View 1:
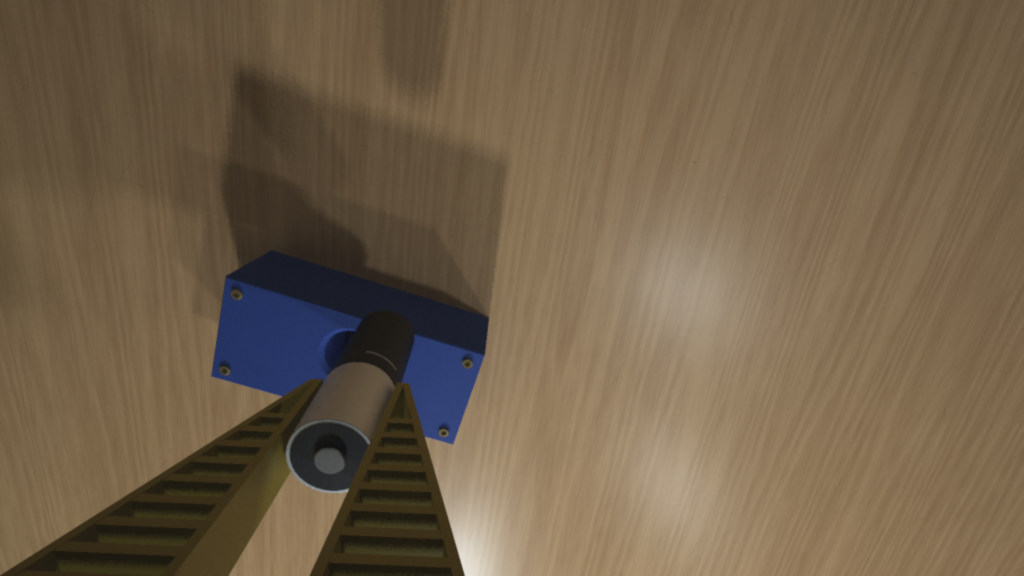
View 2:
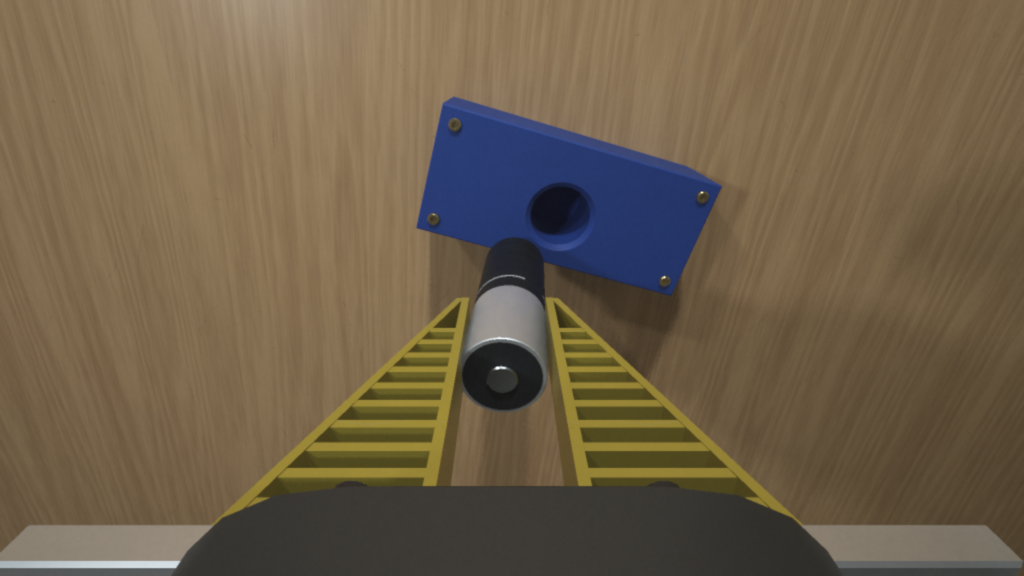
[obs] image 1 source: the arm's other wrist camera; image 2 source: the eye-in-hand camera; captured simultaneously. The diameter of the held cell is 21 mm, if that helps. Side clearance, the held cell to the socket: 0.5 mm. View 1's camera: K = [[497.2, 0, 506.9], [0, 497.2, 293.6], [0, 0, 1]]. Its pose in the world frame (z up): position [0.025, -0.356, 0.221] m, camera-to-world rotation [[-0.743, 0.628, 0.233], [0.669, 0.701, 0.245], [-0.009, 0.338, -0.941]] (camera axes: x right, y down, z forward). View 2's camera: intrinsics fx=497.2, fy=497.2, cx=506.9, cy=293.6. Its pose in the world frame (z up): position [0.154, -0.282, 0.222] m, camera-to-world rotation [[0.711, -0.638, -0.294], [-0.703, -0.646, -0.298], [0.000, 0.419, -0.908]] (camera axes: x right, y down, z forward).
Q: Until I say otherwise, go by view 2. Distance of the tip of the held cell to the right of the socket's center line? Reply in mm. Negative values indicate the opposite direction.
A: -19.3
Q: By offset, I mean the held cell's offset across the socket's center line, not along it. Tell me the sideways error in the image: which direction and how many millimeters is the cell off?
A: Left, 19.3 mm
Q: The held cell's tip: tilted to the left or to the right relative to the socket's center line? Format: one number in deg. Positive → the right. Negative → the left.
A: 3
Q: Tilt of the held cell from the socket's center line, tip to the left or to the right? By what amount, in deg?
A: 3° right
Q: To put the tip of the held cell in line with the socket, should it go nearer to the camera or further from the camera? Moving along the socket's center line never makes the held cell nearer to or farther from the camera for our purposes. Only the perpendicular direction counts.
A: nearer
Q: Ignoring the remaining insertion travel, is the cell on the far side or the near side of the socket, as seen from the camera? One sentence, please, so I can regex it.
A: It is on the far side.
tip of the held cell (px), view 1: (385, 336)
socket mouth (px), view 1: (350, 358)
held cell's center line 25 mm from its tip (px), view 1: (371, 368)
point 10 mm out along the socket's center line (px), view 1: (342, 370)
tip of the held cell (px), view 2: (514, 264)
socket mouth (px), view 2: (560, 217)
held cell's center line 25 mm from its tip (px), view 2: (511, 294)
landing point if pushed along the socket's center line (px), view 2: (514, 255)
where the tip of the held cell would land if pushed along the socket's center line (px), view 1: (391, 326)
